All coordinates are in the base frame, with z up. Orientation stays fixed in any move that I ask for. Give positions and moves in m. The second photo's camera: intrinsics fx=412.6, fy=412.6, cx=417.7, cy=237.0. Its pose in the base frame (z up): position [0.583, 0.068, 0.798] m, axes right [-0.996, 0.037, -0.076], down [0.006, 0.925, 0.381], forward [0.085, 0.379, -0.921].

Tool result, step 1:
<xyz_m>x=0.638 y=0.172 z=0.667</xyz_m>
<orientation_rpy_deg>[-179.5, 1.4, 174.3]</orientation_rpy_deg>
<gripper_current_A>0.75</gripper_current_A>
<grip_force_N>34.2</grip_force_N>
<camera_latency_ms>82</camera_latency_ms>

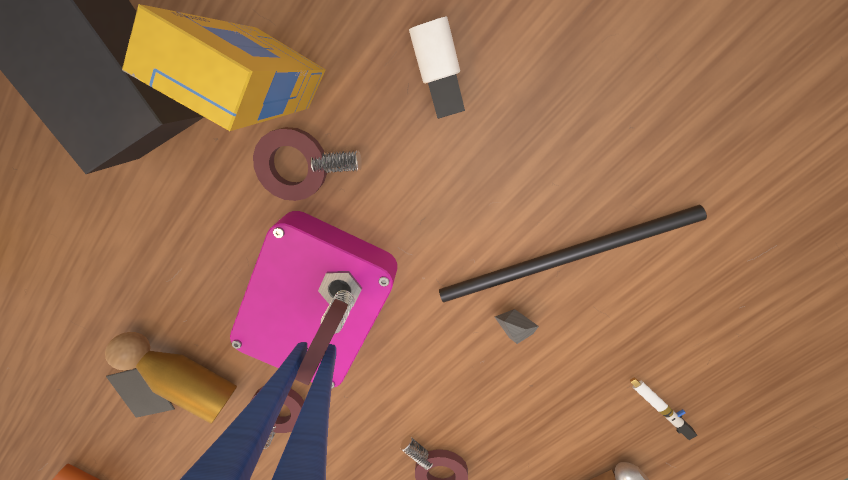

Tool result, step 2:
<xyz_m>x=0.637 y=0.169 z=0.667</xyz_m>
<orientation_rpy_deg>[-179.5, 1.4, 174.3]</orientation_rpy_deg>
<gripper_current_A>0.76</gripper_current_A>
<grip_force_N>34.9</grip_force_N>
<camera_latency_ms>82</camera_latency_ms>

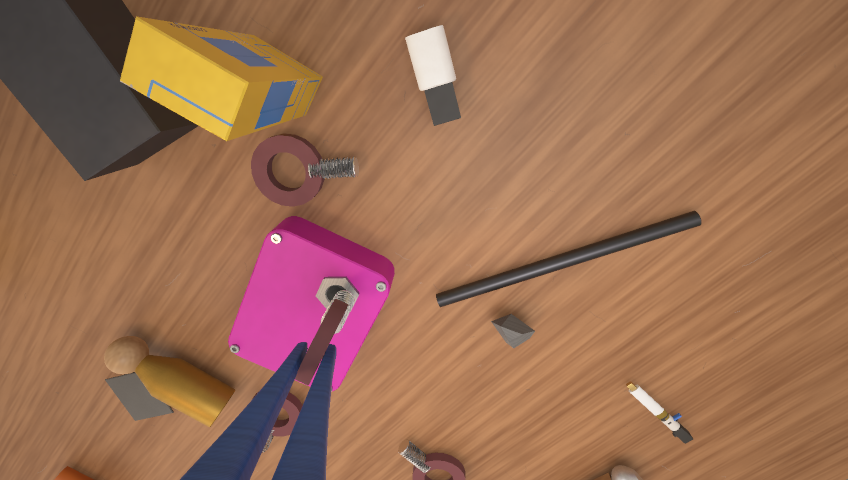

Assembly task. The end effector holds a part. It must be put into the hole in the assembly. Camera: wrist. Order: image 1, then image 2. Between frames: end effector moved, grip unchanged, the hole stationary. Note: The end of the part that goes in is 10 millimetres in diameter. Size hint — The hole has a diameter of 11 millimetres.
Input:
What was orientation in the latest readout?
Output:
[-179.5, 1.4, 174.3]
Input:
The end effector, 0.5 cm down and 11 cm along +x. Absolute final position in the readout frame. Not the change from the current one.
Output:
x=0.747 y=0.169 z=0.662
